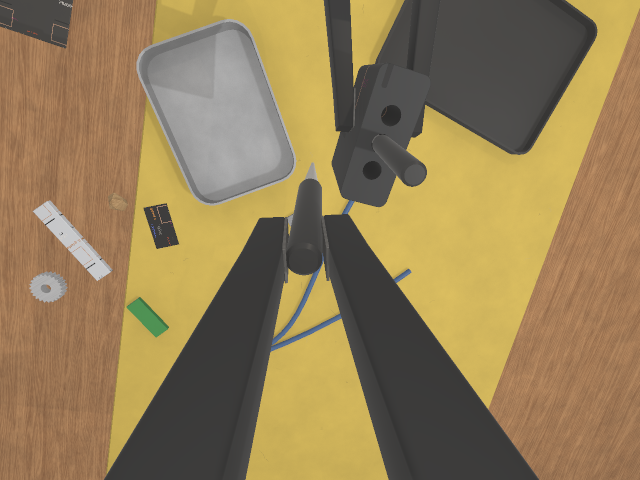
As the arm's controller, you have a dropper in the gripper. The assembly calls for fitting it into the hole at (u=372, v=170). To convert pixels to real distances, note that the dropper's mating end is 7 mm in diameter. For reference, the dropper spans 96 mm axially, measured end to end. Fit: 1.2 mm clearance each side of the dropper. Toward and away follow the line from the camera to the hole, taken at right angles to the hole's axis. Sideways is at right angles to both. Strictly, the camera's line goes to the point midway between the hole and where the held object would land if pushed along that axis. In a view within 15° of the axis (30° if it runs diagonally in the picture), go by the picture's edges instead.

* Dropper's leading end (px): (312,163)
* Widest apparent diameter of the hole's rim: 20 px
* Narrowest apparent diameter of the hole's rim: 18 px
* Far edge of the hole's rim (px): (375,178)
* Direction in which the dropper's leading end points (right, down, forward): [0.00, -0.44, 0.90]
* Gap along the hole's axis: 0.9 mm
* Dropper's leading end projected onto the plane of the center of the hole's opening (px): (312,163)
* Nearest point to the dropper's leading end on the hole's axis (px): (372,170)
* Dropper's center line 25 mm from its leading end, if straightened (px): (314,177)
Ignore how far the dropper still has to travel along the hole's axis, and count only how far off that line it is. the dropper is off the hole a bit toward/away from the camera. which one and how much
toward, 15.4 mm
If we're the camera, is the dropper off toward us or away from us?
toward us
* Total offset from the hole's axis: 29.7 mm
